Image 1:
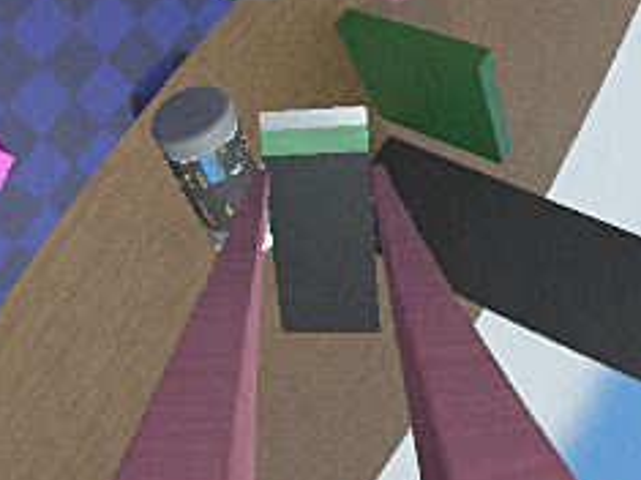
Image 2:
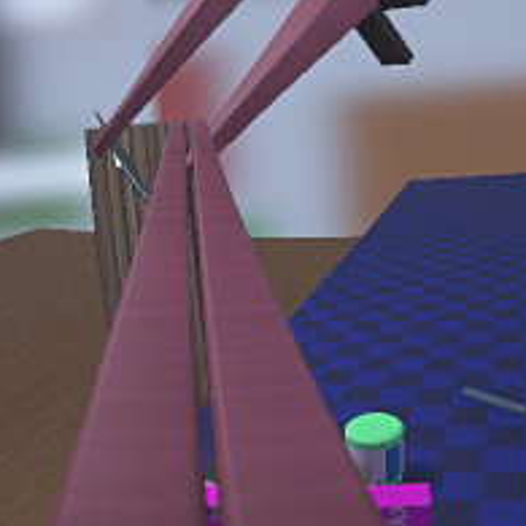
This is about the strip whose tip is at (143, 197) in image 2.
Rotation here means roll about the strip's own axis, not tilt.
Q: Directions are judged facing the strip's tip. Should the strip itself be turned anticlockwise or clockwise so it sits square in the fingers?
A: Anticlockwise
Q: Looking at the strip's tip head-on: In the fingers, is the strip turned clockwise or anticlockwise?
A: Clockwise
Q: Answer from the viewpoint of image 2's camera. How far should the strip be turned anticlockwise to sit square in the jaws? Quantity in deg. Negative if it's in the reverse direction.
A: 10
